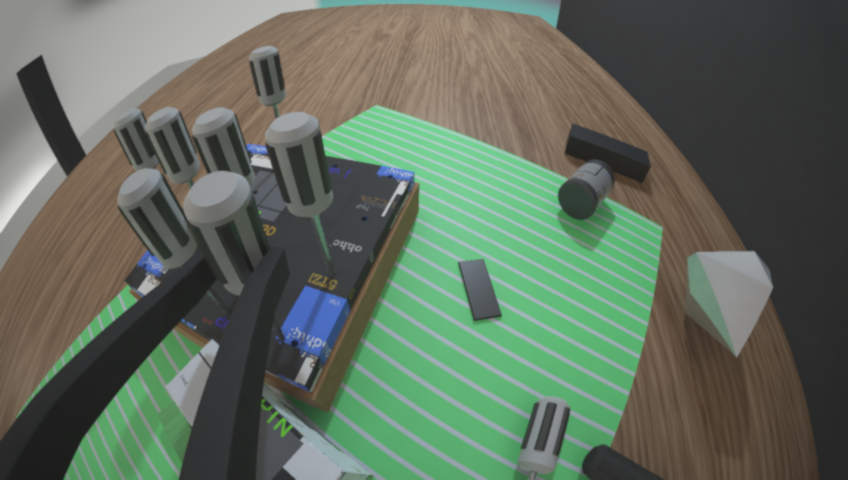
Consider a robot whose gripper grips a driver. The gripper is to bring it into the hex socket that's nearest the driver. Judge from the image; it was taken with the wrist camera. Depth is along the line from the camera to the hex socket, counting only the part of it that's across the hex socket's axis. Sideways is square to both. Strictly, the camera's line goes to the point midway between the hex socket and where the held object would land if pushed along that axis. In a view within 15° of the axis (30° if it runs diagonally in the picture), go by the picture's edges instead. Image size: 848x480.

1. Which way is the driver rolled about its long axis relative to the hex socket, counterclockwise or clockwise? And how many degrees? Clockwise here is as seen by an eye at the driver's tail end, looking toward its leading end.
Unclear from this view: somewhere between 4° clockwise and 31° counterclockwise. A closer look or another angle would help.
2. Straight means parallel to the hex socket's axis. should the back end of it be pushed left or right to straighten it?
left
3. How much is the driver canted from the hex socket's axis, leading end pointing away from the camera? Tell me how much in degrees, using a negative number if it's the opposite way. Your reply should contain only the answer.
5
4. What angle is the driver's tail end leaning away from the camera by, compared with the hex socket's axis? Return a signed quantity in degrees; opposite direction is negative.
-5
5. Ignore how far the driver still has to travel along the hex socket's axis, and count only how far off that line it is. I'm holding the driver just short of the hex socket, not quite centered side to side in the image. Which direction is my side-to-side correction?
Rightward.
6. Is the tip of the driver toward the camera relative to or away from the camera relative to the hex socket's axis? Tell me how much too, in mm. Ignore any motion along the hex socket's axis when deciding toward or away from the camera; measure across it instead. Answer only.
Away, 6.5 mm
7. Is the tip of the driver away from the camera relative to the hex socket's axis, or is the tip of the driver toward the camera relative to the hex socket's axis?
Away
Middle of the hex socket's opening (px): [294, 343]
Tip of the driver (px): [282, 338]
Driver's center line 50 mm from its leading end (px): [254, 285]
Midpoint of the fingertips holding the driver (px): [246, 258]
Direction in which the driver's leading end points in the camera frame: [-0.14, 0.64, 0.75]
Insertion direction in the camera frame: [-0.03, 0.66, 0.75]
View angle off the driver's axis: 27°
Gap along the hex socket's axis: 0.3 mm
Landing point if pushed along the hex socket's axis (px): [282, 338]
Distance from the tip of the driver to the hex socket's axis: 7.3 mm
